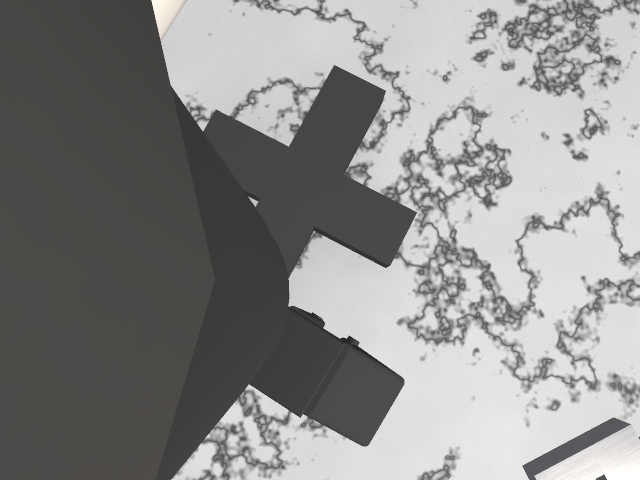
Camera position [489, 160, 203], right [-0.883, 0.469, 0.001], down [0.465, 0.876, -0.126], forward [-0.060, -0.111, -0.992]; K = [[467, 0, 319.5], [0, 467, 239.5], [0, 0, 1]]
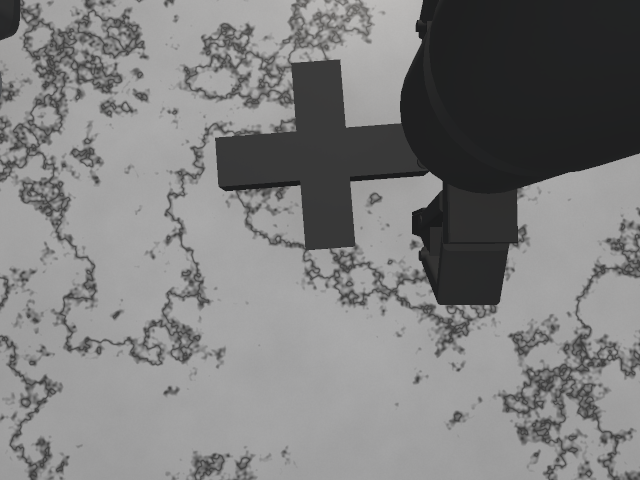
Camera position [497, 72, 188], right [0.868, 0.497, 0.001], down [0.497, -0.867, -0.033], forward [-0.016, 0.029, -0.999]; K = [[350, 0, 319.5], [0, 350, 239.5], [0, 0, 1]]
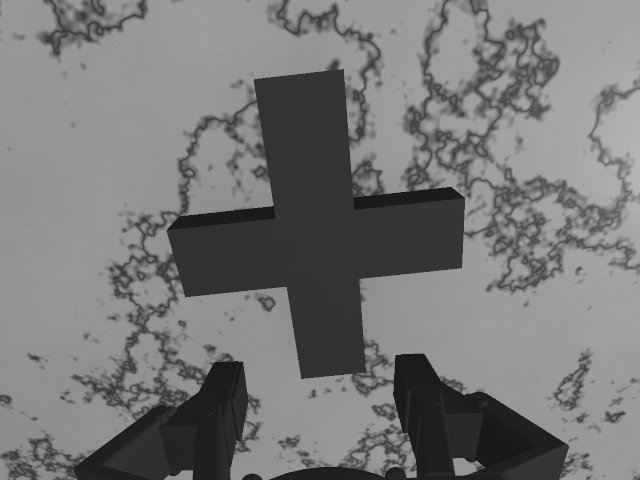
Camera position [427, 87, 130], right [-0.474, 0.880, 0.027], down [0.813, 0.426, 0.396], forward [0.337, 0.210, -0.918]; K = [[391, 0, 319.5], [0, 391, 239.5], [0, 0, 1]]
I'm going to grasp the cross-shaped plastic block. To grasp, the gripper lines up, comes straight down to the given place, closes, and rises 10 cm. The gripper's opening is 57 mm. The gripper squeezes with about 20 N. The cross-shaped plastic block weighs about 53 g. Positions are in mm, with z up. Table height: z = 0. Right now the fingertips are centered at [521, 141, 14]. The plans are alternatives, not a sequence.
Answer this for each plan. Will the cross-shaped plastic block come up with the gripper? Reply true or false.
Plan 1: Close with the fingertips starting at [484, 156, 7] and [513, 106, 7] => true
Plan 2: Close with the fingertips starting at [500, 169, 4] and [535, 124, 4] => true
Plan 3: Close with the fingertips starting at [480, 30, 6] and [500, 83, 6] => false
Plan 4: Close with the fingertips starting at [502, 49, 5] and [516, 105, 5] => false
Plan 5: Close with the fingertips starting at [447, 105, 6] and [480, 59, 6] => false
